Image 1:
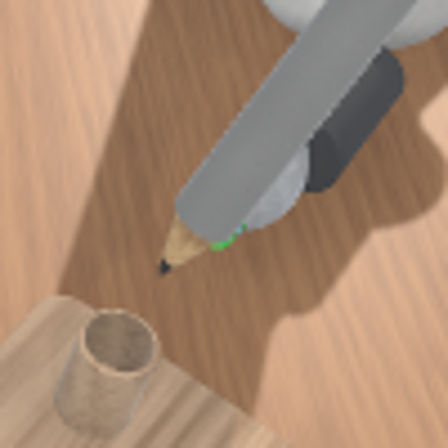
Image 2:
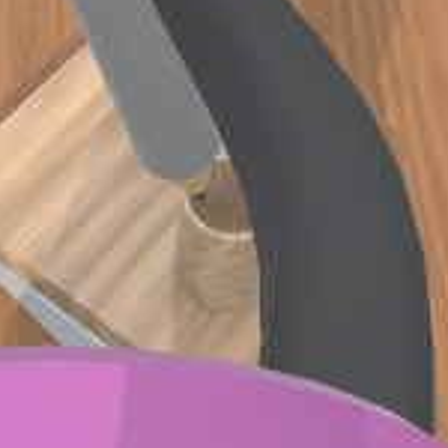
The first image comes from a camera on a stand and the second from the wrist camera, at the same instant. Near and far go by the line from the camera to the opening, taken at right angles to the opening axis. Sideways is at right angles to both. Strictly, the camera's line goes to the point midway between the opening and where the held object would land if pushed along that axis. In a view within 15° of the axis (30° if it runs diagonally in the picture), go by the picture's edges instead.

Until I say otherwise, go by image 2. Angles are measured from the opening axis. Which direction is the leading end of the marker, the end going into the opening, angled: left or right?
right

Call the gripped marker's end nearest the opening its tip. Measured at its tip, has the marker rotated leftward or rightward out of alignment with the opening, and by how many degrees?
Rightward, 14°

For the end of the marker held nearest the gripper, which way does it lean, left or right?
left

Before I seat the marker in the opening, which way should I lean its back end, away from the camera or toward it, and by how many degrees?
Away from the camera, by 9 degrees.

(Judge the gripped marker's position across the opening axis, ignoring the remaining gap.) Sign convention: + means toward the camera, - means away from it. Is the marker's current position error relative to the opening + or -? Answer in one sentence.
The error is +.

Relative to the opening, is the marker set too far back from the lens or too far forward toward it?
Too far forward toward the lens, 12 mm.

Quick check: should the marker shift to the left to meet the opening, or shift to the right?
It should shift to the right.
